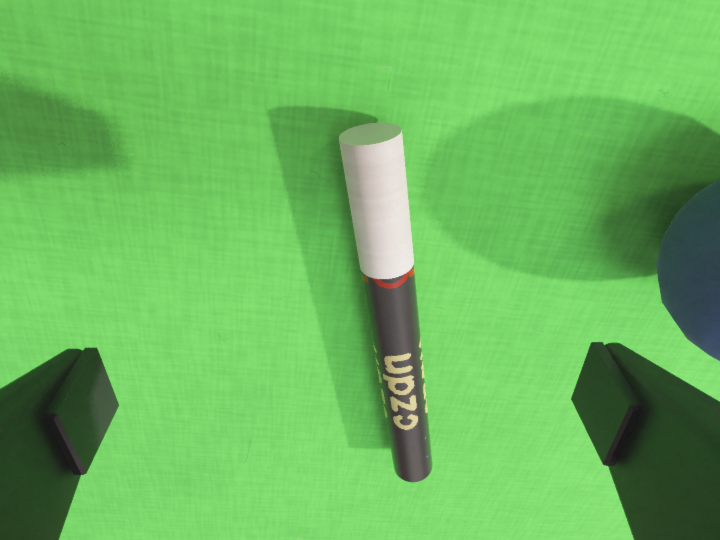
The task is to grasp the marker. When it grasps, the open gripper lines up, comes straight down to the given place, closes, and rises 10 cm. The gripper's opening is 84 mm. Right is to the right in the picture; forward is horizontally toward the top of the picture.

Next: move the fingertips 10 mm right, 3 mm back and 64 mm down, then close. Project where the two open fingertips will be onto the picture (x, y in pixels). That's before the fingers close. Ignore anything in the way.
[234, 219] and [523, 218]

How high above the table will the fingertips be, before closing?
5 mm

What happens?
It's held firmly, and lifts cleanly.
